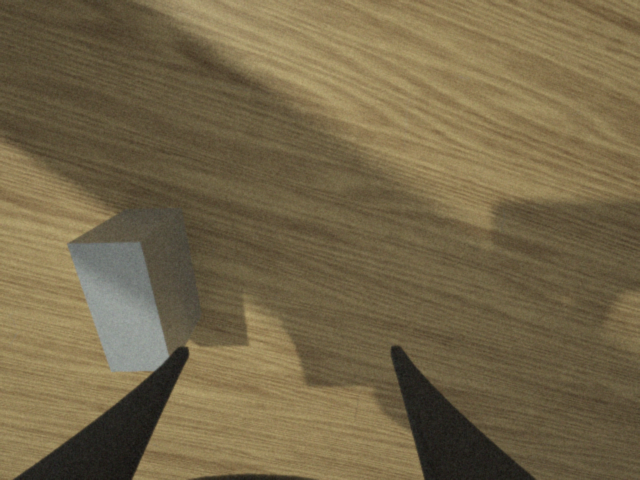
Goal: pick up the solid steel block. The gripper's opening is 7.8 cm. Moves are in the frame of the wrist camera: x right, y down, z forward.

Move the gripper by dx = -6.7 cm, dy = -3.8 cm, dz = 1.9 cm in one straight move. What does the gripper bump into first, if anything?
The solid steel block

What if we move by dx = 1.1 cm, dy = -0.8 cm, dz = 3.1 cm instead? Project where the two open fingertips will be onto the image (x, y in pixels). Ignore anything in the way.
(236, 312) and (399, 312)

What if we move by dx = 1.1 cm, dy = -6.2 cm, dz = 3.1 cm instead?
(237, 200) and (400, 200)

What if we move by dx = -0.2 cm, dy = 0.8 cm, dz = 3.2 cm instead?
(211, 344) and (373, 344)

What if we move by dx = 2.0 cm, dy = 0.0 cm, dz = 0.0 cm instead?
(241, 350) and (442, 350)

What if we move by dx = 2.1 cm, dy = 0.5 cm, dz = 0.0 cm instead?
(244, 363) and (445, 362)

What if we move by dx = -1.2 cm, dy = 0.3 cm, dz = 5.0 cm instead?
(202, 326) and (348, 325)

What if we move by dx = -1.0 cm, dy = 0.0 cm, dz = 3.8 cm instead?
(199, 325) and (355, 325)
